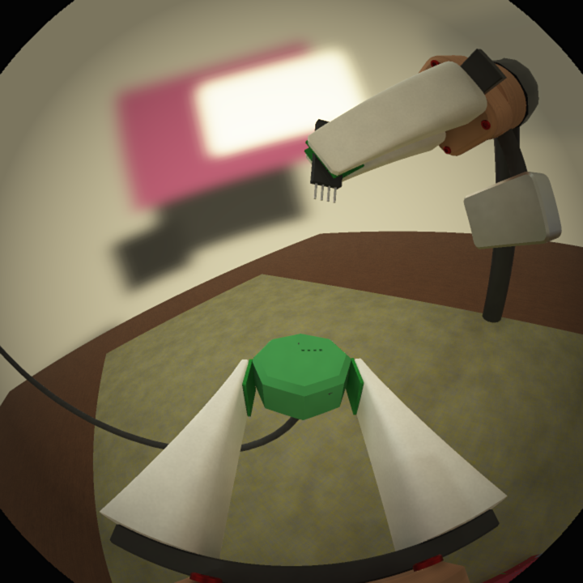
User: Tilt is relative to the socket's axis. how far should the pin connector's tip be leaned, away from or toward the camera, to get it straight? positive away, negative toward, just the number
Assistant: +10°
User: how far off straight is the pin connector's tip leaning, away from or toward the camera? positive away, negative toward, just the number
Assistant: -10°
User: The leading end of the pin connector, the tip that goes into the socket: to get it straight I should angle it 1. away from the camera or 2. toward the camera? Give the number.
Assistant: 1
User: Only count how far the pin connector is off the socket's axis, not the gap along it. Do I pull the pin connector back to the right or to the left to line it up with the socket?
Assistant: left
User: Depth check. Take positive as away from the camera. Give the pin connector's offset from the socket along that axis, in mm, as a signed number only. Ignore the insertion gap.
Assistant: +2.9
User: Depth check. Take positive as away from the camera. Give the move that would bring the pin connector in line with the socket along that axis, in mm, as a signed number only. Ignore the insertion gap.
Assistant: -2.9
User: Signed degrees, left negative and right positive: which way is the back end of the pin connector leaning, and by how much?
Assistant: +4°
